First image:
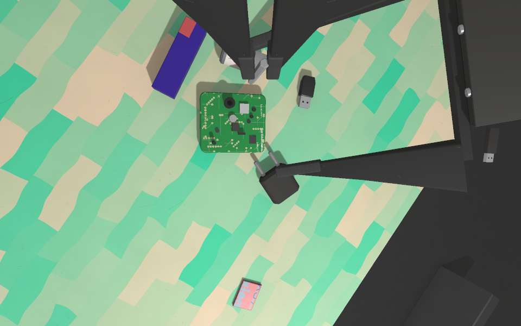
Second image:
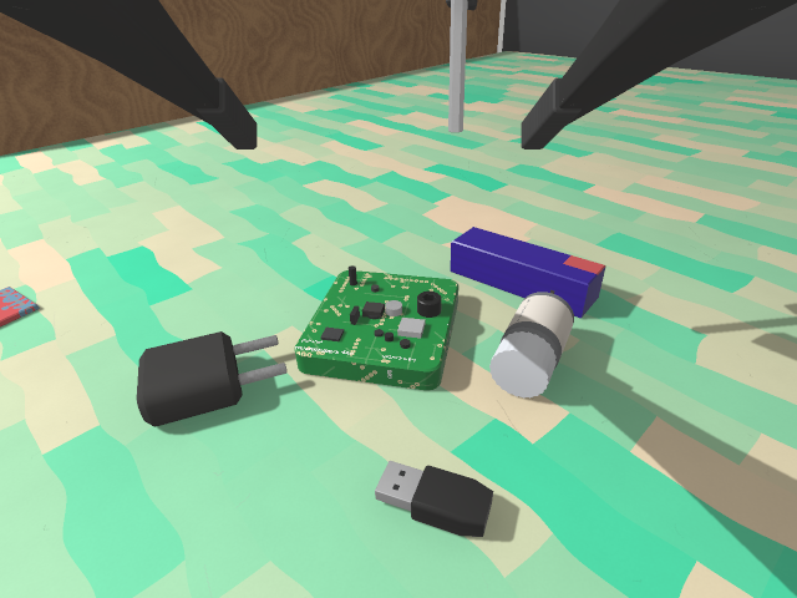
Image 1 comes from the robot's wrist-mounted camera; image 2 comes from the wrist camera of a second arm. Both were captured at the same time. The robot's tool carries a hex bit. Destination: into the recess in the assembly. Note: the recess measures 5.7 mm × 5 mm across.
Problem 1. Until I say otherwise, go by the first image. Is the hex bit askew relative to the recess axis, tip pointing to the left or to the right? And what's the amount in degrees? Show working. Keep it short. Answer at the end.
Tip at x=250, y=81
50 mm back along its center line: x=260, y=67
If it were straight, that would be at x=270, y=66
The difference has a component of 9.3 px to the left
At about 1.75 px/mm, that's 9.3 / 1.75 = 5.3 mm
Its tail end leans asin(5.3 / 50) = 6° that way, so its tip points to the right
Answer: right, 6°
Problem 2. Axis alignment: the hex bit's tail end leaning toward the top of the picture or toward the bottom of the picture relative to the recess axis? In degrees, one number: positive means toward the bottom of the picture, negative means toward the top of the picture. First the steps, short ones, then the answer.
Tip at x=250, y=81
50 mm back along its center line: x=260, y=67
If it were straight, that would be at x=270, y=66
The difference has a component of 1.8 px toward the bottom of the picture
At about 1.88 px/mm, that's 1.8 / 1.88 = 1.0 mm
Its tail end leans asin(1.0 / 50) = 1° that way, so its tip points toward the top of the picture
Answer: +1
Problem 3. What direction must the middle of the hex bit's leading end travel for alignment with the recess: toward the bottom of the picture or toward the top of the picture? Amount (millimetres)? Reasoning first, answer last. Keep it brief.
Tip at x=250, y=81, recess at x=230, y=102
Gap along the axis ≈ 71.5 mm
Pushed straight in, it lands at x=235, y=93
Its miss has a component of 9.7 px toward the top of the picture
Scale that way ≈ 1.05 px/mm
Offset = 9.7 / 1.05 = 9.2 mm
Answer: down, 9.2 mm
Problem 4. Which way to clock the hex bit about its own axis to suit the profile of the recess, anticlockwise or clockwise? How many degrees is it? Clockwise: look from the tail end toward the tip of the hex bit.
Can't tell exactly from this view: probably between 23° clockwise and 21° anticlockwise. I'd look again from closer, or from another side.
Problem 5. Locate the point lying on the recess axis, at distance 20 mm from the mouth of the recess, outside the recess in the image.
x=233, y=100
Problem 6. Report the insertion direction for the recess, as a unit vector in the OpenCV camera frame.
[-0.25, -0.12, 0.96]
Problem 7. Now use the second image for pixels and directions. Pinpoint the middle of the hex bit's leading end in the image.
x=455, y=131
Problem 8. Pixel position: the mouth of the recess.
x=429, y=297
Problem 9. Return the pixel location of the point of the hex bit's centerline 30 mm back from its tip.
x=458, y=30
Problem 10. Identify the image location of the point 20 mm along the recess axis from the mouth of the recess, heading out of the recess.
x=429, y=256
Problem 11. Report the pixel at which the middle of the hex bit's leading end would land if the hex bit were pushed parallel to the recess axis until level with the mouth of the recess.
x=449, y=306
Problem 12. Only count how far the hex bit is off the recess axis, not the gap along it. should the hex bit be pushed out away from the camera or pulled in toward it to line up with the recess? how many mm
pushed out away from the camera, 6.3 mm
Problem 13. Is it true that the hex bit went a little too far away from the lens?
No
